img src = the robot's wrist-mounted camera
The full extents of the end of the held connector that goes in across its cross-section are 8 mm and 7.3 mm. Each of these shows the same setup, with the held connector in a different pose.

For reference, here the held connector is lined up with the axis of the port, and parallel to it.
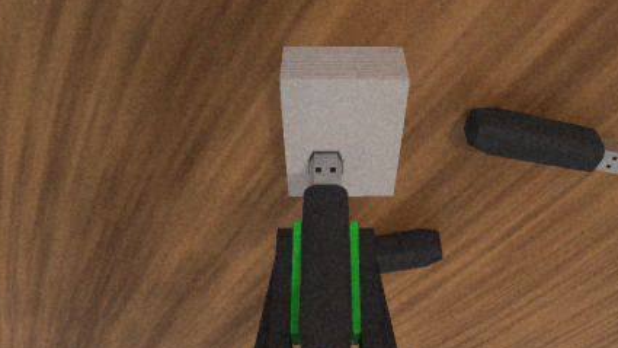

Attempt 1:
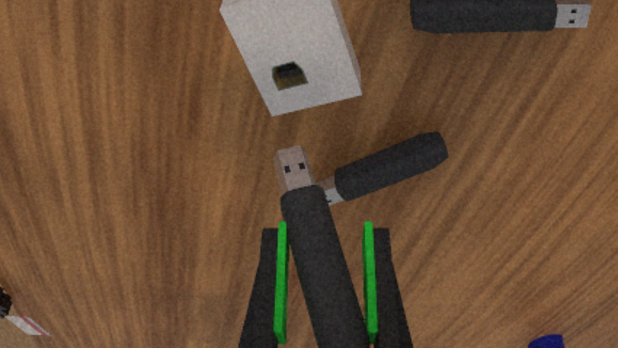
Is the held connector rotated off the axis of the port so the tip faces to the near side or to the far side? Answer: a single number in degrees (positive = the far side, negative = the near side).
-14

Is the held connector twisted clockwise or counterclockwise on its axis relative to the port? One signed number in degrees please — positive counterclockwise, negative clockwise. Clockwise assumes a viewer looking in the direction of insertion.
-17

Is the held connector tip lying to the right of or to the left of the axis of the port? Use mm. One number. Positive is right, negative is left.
2

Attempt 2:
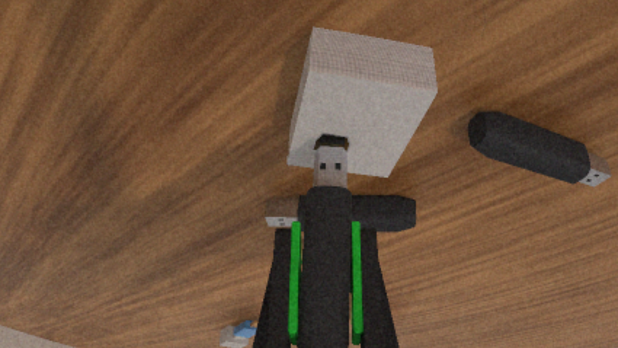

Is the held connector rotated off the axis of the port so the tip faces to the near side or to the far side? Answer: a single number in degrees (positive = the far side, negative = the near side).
0

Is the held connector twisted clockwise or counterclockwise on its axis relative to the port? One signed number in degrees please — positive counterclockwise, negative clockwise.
11

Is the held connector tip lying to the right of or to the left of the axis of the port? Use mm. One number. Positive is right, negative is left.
0

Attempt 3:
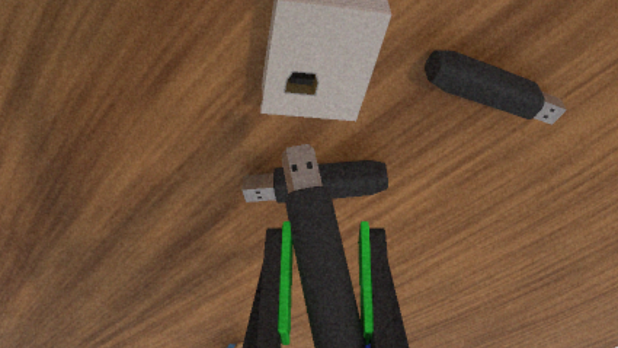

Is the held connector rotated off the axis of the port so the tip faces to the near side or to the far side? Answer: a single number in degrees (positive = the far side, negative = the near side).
-12

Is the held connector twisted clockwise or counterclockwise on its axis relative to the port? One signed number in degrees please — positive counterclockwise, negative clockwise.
11

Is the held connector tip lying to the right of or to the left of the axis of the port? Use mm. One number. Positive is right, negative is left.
-2

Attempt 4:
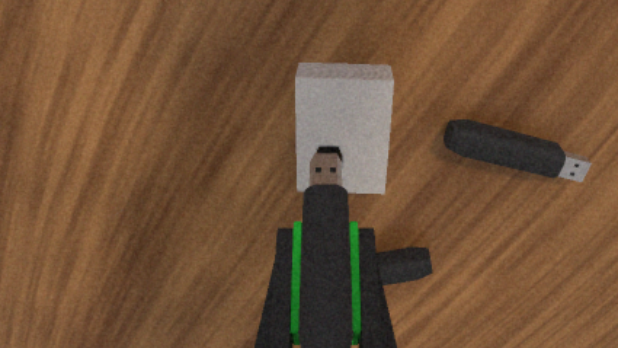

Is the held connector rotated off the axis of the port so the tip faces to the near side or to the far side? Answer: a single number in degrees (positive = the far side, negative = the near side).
-15

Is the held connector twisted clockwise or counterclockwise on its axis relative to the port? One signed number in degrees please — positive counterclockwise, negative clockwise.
0
